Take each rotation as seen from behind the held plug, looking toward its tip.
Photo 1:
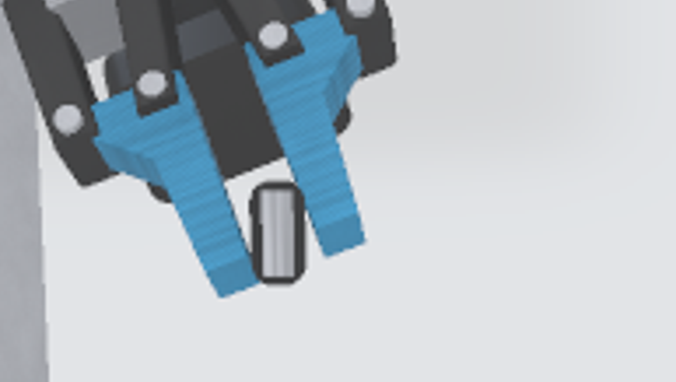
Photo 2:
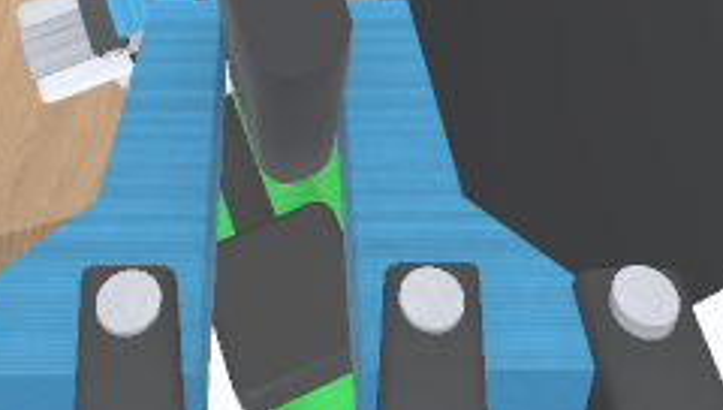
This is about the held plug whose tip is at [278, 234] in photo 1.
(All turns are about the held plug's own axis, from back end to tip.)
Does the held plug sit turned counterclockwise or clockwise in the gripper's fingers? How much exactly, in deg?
19.5° counterclockwise
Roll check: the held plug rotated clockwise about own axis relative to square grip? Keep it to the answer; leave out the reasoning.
no
